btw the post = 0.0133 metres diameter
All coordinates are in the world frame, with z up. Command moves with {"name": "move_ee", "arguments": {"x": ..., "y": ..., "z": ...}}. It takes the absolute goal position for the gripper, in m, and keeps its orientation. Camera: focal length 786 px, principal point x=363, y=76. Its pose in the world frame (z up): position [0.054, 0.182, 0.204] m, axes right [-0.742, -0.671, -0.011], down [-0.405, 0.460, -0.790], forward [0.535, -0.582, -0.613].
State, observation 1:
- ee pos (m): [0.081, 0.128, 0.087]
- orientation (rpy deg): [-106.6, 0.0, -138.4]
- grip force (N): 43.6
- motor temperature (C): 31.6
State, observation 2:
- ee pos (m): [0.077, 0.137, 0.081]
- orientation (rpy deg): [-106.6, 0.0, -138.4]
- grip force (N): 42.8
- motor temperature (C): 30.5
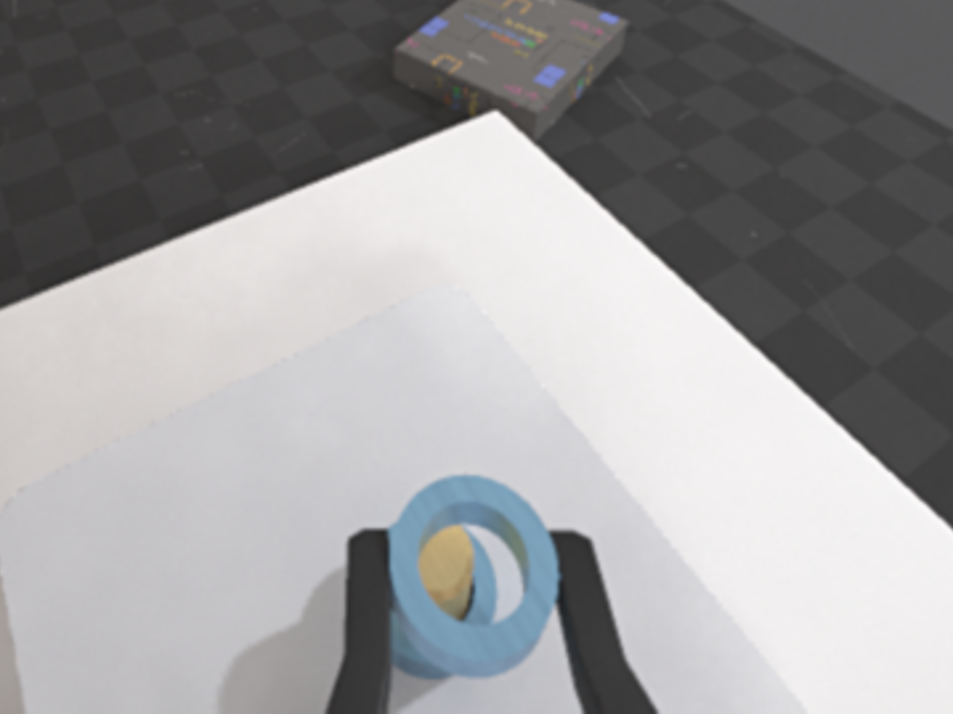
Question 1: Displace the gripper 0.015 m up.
{"name": "move_ee", "arguments": {"x": 0.077, "y": 0.137, "z": 0.096}}
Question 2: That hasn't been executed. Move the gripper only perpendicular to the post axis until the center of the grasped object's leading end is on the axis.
{"name": "move_ee", "arguments": {"x": 0.086, "y": 0.134, "z": 0.081}}
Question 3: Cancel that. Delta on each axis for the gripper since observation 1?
[-0.004, 0.009, -0.006]
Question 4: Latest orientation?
[-106.6, 0.0, -138.4]
